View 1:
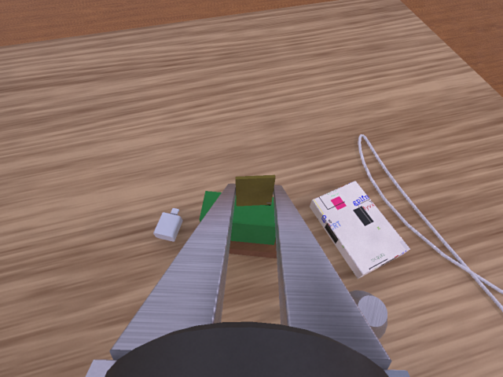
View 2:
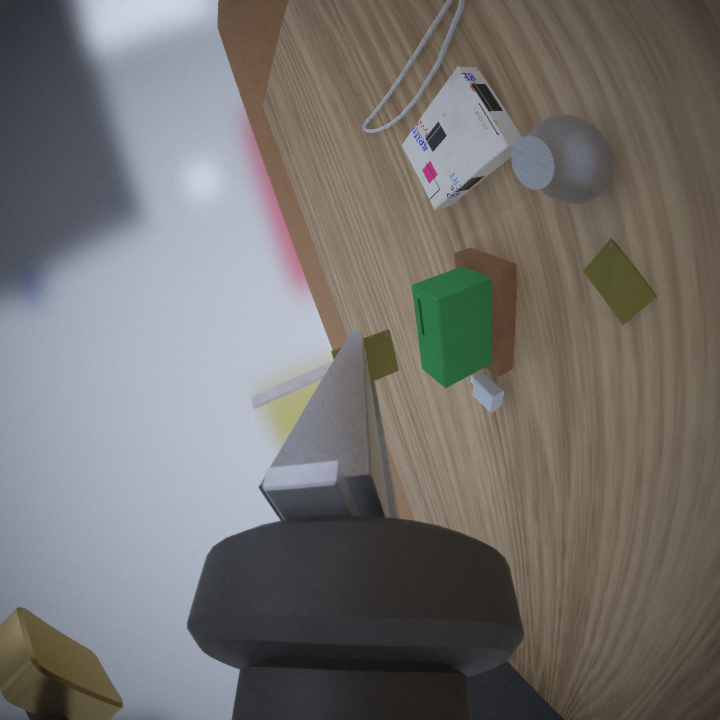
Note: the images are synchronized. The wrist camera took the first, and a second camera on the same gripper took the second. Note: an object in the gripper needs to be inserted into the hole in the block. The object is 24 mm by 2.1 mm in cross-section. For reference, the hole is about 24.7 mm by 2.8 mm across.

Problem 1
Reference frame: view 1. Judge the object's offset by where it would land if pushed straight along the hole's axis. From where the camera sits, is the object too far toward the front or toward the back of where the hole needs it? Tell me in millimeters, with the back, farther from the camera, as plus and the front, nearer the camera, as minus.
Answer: -18 mm
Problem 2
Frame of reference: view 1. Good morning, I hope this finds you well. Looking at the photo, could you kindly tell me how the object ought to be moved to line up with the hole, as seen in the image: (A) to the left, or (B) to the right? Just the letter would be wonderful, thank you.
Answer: B
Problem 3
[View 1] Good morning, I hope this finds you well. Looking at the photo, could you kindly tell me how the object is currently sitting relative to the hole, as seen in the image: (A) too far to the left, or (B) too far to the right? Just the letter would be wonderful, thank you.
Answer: A
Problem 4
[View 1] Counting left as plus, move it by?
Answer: -1 mm
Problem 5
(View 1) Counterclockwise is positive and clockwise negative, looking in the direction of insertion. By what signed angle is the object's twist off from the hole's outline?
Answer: +10°
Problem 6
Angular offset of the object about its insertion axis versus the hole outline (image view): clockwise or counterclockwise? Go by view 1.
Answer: counterclockwise
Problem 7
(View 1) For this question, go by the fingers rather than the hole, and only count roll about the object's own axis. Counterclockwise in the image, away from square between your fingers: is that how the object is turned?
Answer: Yes
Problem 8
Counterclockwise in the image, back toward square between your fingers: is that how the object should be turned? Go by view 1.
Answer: No
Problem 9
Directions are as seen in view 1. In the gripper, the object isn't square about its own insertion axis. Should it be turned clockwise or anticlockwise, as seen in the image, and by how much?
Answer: clockwise, 6°
